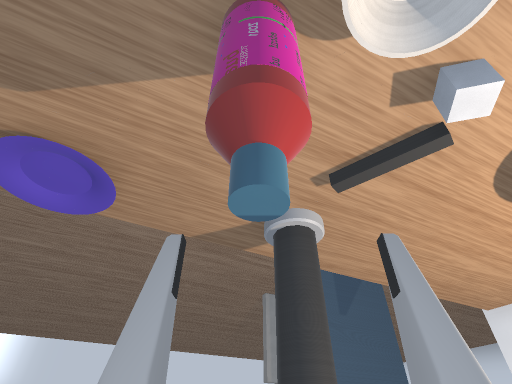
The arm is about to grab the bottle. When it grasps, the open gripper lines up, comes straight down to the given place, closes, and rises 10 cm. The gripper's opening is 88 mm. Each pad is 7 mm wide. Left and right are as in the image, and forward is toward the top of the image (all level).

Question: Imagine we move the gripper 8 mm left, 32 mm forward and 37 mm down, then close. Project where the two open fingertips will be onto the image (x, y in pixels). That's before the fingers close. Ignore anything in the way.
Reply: (167, 130) and (362, 128)

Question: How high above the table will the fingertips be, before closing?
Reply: 144 mm

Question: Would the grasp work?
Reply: No

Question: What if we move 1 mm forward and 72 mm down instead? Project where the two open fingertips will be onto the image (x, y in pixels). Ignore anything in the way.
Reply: (202, 132) and (348, 131)

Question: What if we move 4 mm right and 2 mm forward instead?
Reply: (194, 236) and (389, 235)
